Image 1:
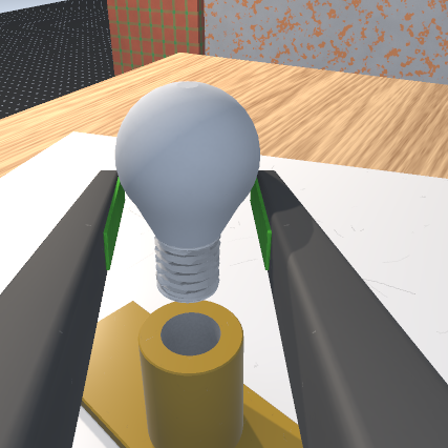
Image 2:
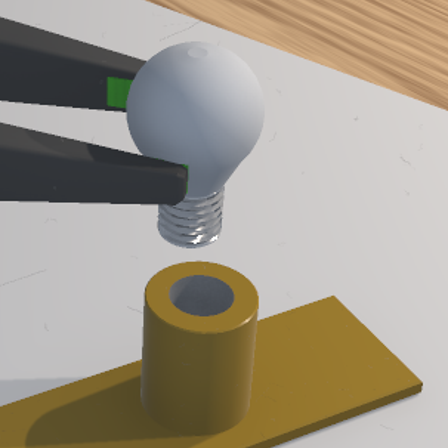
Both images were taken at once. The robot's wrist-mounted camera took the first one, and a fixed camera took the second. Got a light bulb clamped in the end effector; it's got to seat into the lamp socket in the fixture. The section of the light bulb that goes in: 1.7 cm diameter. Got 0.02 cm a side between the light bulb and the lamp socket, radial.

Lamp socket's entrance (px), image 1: [190, 333]
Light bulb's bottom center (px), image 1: [187, 283]
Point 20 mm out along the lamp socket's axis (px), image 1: [187, 276]
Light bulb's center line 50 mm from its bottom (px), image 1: [187, 102]
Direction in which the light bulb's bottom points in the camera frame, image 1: [0.00, 0.90, 0.43]
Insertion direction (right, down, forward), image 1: [0.04, 0.90, 0.43]
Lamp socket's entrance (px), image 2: [201, 295]
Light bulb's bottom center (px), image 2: [189, 229]
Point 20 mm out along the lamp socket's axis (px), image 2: [205, 235]
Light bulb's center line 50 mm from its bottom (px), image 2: [197, 67]
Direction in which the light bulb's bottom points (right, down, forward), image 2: [0.03, 0.82, 0.58]
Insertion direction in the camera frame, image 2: [0.02, 0.84, 0.54]
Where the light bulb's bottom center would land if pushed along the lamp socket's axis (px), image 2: [185, 292]
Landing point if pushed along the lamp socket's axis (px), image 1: [190, 343]
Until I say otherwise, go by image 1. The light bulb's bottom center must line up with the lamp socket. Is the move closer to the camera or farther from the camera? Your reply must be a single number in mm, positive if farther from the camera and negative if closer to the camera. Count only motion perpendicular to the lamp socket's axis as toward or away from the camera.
4.3
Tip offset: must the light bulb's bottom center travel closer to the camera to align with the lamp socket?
No
